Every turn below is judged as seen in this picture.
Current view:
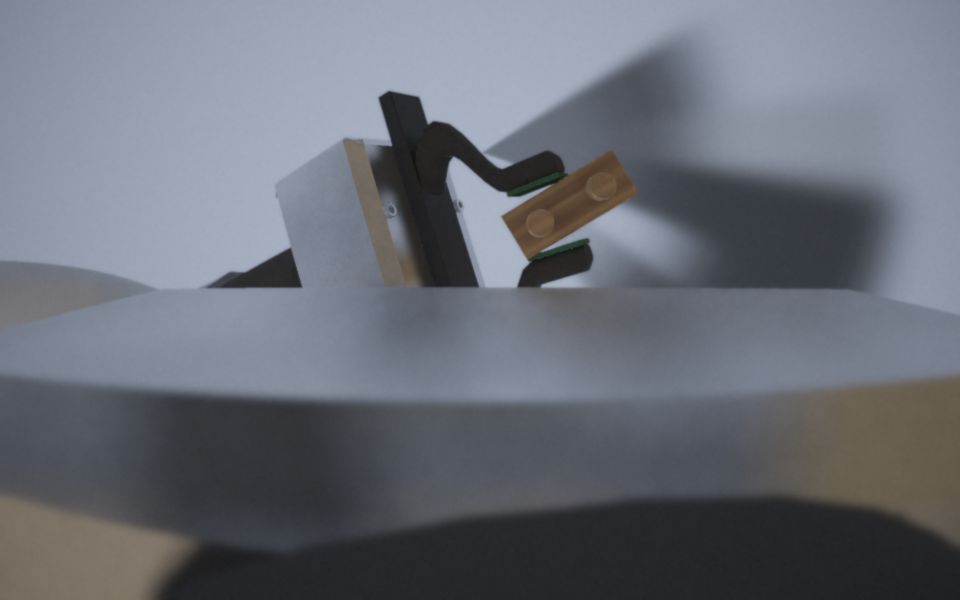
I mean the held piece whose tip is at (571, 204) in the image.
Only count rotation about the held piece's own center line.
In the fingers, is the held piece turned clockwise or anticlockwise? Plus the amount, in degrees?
anticlockwise, 13.3°
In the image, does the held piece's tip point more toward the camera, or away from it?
toward
